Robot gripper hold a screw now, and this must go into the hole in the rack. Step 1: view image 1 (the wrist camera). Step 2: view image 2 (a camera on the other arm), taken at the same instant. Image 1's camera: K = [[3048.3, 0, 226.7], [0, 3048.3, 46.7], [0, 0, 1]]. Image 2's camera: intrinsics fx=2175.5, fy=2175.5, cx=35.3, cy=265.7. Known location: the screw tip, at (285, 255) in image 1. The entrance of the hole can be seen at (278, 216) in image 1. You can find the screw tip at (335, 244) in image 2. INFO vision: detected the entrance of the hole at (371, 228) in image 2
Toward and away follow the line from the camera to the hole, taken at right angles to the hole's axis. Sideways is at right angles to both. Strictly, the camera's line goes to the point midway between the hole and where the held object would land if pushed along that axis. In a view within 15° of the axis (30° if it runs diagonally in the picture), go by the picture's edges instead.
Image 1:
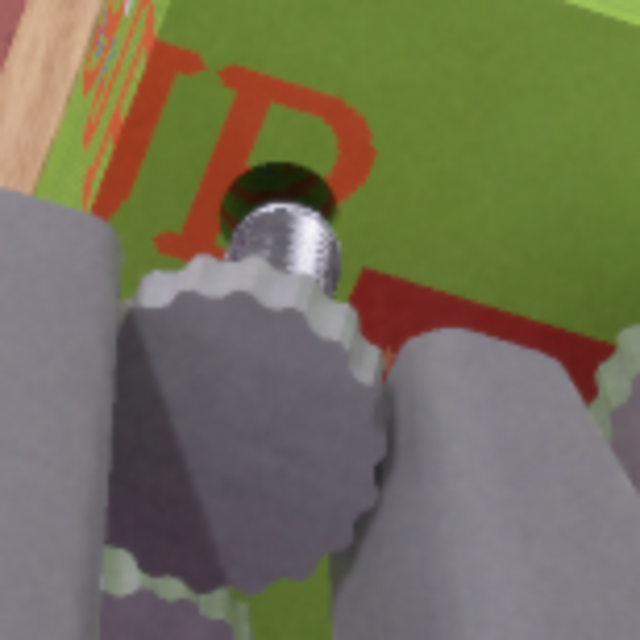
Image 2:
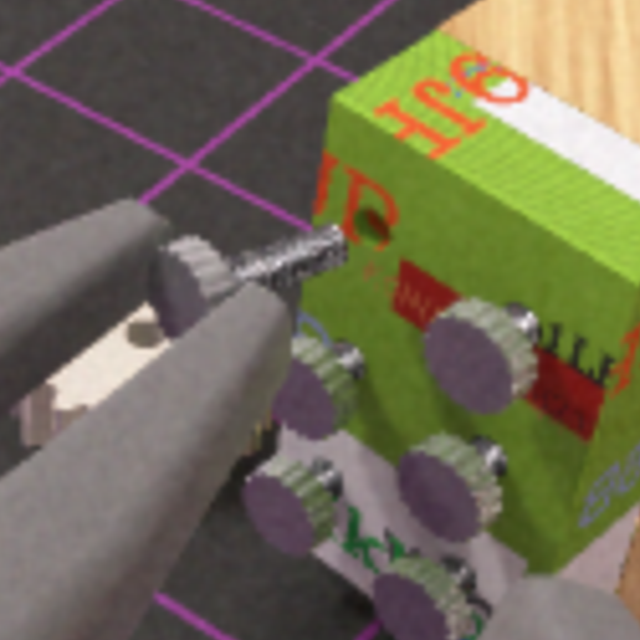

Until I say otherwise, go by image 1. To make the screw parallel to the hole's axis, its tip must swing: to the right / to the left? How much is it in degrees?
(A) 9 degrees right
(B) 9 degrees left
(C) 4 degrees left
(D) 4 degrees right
B
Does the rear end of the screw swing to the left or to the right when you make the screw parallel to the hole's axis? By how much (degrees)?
right, 9 degrees
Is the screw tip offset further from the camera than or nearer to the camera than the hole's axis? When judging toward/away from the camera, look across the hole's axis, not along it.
nearer
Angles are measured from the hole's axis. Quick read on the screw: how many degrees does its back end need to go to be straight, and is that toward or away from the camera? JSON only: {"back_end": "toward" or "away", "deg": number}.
{"back_end": "away", "deg": 9}
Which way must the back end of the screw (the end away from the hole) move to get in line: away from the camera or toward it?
Away from the camera
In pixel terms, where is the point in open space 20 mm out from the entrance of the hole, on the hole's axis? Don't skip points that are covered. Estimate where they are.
(303, 397)
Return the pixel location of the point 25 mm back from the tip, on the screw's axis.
(222, 439)
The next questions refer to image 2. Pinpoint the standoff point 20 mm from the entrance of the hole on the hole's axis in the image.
(271, 296)
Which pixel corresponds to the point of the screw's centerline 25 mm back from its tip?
(180, 299)
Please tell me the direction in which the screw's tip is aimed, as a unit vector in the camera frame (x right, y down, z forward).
[0.85, -0.29, 0.44]
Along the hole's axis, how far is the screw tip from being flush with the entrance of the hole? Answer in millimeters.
7.0 mm
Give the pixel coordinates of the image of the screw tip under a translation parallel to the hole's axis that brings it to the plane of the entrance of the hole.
(370, 220)
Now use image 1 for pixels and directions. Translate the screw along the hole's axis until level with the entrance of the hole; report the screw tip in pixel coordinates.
(277, 197)
